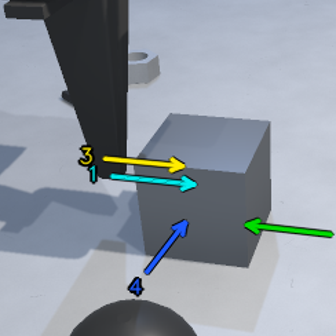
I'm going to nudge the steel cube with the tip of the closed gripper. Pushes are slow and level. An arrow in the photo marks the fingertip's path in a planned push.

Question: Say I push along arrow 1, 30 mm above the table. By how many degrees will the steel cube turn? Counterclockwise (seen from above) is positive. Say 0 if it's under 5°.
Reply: 0

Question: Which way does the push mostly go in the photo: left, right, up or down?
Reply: right

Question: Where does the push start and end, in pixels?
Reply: From (112, 176) to (193, 184)
